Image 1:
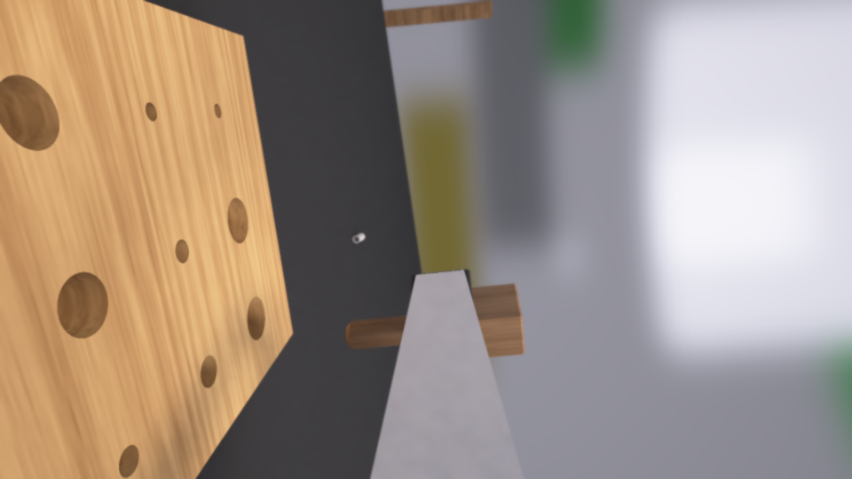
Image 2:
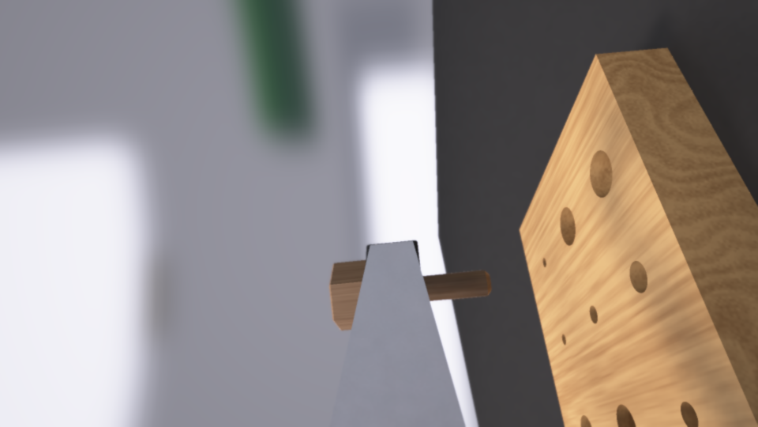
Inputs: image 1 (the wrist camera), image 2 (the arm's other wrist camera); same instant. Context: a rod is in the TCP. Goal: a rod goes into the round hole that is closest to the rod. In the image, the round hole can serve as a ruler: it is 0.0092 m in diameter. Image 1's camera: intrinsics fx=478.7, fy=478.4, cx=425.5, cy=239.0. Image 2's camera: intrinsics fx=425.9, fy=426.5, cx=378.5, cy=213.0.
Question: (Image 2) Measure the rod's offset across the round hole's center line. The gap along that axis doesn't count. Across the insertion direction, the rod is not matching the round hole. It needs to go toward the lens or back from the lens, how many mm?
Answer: Toward the lens, 7.9 mm.
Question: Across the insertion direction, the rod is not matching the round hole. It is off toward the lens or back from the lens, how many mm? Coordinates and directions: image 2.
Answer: Back from the lens, 7.9 mm.
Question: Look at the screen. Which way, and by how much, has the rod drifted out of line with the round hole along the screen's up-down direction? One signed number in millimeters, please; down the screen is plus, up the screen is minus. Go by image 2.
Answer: -1.1 mm
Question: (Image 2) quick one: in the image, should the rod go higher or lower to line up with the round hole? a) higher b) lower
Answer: b
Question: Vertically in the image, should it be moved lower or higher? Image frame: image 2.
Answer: Lower
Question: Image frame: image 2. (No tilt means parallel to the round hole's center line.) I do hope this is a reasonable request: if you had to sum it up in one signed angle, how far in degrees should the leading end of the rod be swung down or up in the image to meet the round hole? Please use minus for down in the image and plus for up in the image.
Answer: -2°
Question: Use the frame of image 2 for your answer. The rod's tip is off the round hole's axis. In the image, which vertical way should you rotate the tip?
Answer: Down
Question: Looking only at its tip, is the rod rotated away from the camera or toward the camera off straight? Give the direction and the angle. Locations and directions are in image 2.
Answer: Toward the camera, 2°
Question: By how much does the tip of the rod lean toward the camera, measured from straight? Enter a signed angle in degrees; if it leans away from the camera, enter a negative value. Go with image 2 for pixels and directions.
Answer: 2°
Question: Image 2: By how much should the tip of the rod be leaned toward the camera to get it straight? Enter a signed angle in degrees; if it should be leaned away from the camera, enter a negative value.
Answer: -2°
